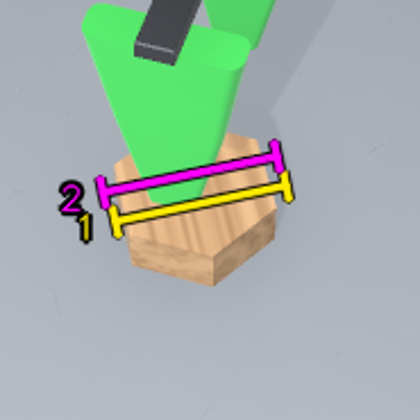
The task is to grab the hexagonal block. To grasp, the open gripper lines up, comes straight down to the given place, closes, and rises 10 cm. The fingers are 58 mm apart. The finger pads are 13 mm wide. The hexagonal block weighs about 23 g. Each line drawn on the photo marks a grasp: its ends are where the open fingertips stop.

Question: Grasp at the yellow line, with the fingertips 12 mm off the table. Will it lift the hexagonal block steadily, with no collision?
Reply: Yes
